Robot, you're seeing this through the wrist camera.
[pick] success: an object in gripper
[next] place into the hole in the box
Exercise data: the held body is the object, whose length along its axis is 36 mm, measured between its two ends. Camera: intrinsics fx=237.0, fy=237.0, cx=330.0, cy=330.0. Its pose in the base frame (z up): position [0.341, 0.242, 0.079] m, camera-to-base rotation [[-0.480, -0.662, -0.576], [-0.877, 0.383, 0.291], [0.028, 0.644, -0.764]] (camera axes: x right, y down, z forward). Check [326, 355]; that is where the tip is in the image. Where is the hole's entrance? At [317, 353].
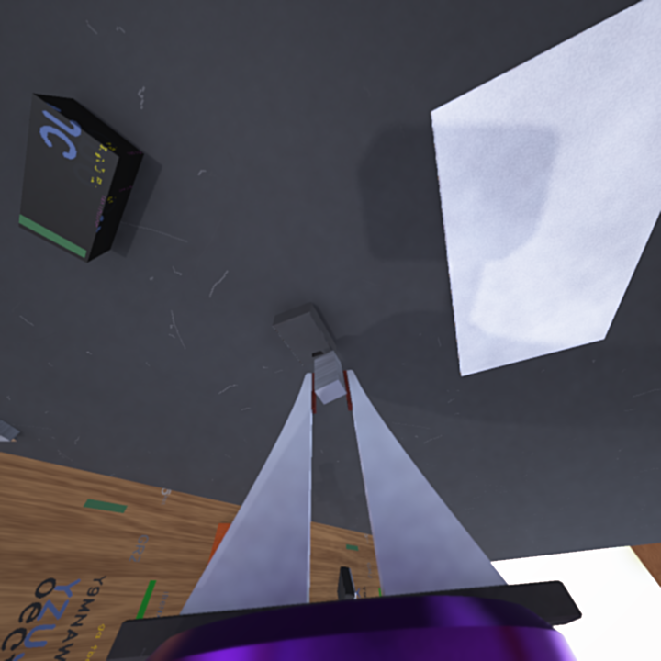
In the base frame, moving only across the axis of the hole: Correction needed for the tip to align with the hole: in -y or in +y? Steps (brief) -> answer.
Move right ≈ -6.2 mm, along [-0.50, -0.87, 0.00]
Move away from the camera ≈ 5.3 mm, along [-0.87, 0.50, 0.00]
y: -6.2 × -0.87 + 5.3 × 0.5 = 8.0 mm
Answer: +y
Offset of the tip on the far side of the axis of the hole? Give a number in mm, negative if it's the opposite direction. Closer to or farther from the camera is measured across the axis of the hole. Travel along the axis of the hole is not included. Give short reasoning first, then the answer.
Tip at [326, 355], hole at [317, 353]
Gap along the axis ≈ 6.8 mm
Pushed straight in, it lands at [326, 348]
Its miss has a component of 5.8 px towards the camera
Scale that way ≈ 1.1 px/mm
Offset = 5.8 / 1.1 = 5.3 mm
Answer: -5.3
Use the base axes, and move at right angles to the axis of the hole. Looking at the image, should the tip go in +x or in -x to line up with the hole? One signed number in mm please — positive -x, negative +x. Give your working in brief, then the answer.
Move right ≈ -6.2 mm, along [-0.50, -0.87, 0.00]
Move away from the camera ≈ 5.3 mm, along [-0.87, 0.50, 0.00]
x: -6.2 × -0.5 + 5.3 × -0.87 = -1.5 mm
Answer: 1.5
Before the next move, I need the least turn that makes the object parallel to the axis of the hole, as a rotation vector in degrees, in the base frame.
[-10, -14, 0]
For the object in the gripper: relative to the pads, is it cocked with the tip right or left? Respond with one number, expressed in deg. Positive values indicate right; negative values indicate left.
-1
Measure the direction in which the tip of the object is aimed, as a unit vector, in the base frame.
[-0.24, 0.18, -0.95]
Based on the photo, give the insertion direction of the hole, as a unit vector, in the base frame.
[0.00, 0.00, -1.00]
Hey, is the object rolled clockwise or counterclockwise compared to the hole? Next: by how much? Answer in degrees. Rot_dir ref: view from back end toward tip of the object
Unclear from this view: probably between 8 degrees clockwise and 21 degrees counterclockwise. A closer look or another angle would help.
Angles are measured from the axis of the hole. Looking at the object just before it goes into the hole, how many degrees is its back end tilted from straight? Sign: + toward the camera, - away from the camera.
+17°
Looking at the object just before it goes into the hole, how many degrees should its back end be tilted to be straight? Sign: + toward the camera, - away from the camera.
-17°
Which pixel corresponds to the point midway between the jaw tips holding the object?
[329, 374]
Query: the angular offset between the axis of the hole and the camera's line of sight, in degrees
46
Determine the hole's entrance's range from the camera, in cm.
15.6 cm
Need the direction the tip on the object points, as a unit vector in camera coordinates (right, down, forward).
[-0.07, -0.38, 0.92]
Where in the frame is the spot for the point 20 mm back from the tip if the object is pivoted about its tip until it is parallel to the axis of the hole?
[327, 382]
